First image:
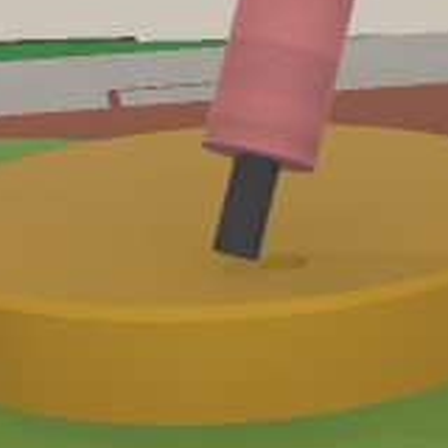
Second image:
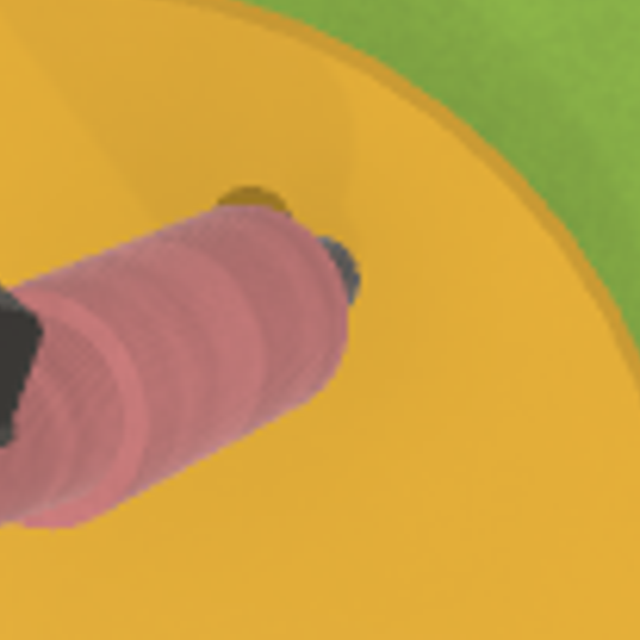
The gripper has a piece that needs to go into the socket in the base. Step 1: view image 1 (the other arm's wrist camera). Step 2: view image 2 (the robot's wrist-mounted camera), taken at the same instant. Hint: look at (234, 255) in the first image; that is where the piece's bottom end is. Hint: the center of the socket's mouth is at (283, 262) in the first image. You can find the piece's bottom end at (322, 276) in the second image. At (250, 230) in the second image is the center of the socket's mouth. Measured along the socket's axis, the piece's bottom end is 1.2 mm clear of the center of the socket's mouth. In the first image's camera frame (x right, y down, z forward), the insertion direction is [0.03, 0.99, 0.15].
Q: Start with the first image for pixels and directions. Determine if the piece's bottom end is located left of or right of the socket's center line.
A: left
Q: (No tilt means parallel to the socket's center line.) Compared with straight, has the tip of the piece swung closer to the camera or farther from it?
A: closer
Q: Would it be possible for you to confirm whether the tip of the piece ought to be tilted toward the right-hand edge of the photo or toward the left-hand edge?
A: It ought to be tilted toward the right-hand edge.
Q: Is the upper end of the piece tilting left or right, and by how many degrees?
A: Right, 16 degrees
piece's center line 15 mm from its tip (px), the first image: (270, 107)
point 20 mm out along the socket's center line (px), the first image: (275, 62)
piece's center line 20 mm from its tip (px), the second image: (164, 350)
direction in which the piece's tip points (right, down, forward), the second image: [0.36, -0.20, 0.91]
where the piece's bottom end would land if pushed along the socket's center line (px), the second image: (322, 274)
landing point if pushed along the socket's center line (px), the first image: (235, 267)
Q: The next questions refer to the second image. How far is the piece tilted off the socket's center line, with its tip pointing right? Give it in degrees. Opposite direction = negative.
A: 26
